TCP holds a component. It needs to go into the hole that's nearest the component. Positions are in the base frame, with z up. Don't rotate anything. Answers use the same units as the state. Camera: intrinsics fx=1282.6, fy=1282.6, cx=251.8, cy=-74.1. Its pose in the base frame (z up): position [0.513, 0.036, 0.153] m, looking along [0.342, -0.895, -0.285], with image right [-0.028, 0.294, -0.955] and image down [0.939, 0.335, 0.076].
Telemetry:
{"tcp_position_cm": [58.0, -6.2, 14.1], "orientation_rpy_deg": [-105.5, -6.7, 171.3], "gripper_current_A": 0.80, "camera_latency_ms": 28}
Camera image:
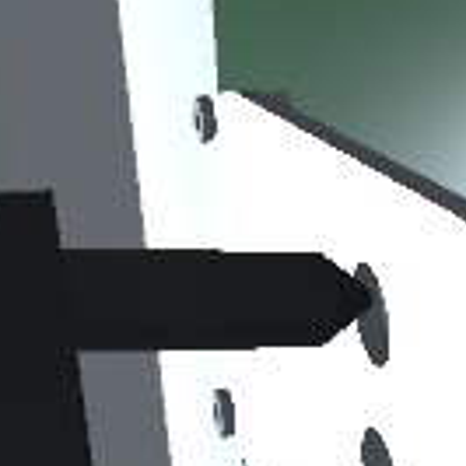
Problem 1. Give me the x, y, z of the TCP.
[58.0, -6.2, 14.1]
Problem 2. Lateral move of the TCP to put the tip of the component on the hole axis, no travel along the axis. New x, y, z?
[58.2, -6.2, 14.1]
